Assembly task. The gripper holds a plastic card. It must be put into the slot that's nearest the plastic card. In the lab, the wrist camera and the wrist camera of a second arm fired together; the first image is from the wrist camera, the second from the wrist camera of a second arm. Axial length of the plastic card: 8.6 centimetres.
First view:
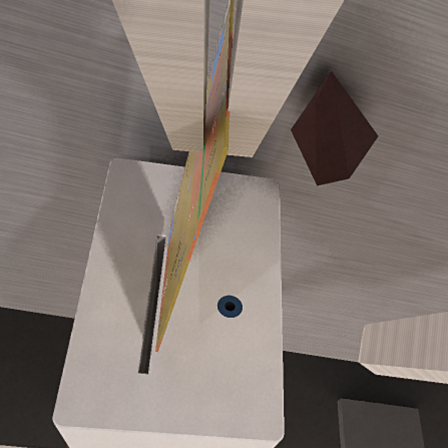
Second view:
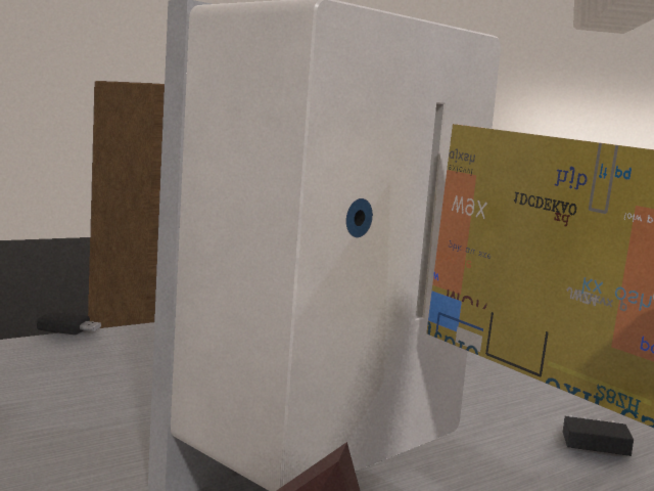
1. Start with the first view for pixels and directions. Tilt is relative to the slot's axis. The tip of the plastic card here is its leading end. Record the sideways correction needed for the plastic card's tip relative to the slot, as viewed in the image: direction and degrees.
Right, 7°

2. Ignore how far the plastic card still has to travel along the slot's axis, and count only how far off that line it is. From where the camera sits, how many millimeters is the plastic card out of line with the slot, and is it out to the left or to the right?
4 mm, to the right

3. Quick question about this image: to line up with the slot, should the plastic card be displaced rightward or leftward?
It should be displaced leftward.

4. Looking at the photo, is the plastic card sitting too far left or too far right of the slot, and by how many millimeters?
Too far right, 4 mm

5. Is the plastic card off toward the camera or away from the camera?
away from the camera

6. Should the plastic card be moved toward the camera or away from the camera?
toward the camera
